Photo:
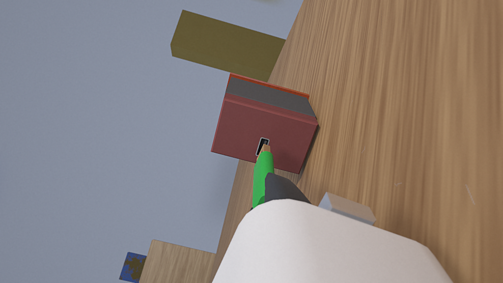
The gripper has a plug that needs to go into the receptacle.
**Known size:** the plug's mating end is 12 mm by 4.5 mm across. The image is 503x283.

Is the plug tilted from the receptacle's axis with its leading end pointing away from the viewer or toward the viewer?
toward
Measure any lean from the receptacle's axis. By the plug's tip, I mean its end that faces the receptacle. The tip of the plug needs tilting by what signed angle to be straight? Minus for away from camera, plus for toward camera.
-3°
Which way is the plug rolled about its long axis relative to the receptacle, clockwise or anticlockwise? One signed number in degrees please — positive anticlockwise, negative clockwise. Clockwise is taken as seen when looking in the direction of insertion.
-6
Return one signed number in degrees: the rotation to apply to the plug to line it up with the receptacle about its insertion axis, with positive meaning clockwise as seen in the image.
-6
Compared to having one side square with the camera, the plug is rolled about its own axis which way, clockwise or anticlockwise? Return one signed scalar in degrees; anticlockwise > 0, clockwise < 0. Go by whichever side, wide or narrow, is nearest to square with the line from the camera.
-23
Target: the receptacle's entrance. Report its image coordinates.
[262, 147]
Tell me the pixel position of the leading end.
[263, 152]
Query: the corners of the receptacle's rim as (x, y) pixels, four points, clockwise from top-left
[261, 138], [268, 140], [263, 156], [256, 154]
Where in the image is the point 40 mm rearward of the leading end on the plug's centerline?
[263, 190]
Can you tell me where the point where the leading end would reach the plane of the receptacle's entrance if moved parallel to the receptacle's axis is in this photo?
[263, 146]
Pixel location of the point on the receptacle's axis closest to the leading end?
[262, 153]
